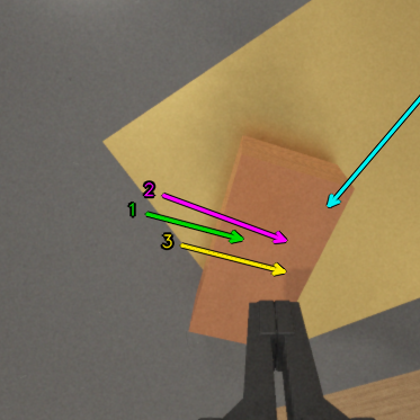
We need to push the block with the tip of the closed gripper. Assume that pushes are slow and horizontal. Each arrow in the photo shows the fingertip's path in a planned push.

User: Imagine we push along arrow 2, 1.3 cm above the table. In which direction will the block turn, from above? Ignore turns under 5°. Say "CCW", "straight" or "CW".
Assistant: CW
